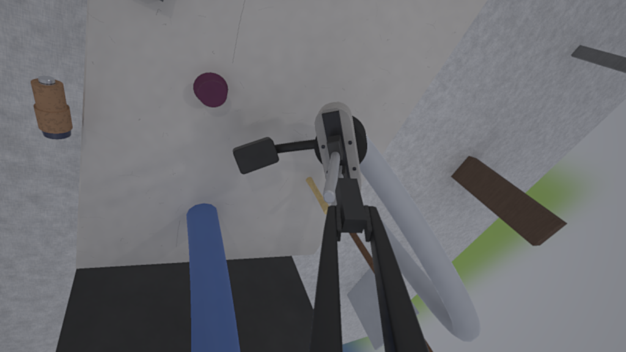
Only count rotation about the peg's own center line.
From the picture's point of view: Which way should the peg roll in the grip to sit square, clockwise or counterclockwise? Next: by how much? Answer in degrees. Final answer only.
7° counterclockwise
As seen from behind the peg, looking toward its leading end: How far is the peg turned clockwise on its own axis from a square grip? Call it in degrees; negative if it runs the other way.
7
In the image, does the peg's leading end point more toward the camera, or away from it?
Away
